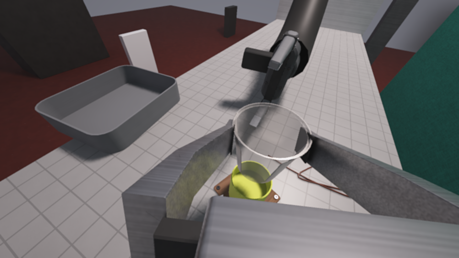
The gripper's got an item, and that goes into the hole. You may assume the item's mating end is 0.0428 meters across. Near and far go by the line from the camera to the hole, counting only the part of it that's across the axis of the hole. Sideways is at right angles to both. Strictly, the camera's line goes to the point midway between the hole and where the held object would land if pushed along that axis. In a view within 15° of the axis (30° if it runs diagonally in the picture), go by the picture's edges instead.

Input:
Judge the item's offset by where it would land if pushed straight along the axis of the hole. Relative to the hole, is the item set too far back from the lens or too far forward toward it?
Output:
Too far back from the lens, 2 mm.
